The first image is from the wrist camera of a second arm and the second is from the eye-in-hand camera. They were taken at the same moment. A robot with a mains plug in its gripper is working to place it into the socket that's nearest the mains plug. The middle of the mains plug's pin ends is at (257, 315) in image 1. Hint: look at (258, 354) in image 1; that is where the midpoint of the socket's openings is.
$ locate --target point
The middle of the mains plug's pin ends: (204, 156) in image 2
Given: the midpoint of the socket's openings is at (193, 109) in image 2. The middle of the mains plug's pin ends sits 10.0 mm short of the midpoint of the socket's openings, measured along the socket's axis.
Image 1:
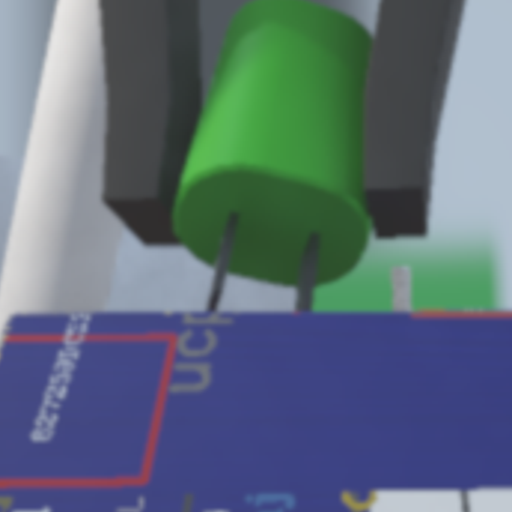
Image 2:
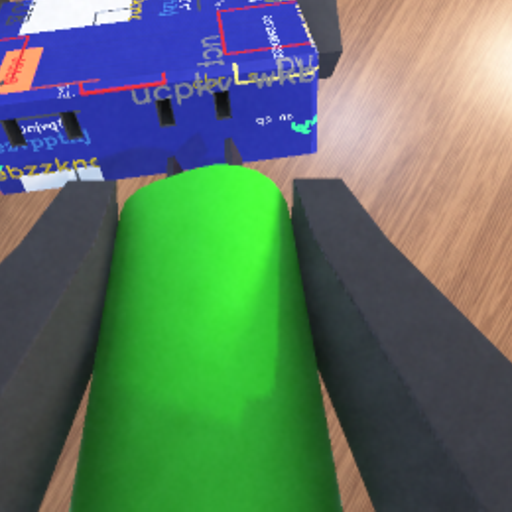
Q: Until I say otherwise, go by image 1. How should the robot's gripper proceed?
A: Swing the mains plug's tail end 3° to the left and 4° away from the viewer, pivoting on its leading end. Twist it 17° clockwise, as seen from its tail end. Shift the mains plug 0.7 mm to the right and 4.4 mm toward the viewer. Then guide it straight in.

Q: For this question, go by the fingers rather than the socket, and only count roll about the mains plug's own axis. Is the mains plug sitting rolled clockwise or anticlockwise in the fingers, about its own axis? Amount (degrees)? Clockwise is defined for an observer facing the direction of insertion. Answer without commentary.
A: 23° anticlockwise
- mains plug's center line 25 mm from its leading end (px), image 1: (278, 191)
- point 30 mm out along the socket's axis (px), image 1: (274, 199)
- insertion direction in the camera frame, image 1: [0.03, 0.66, -0.75]
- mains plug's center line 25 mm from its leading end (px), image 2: (205, 265)
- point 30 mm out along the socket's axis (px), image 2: (202, 229)
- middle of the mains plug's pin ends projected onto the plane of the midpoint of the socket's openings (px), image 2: (201, 122)
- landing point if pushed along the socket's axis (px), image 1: (251, 374)
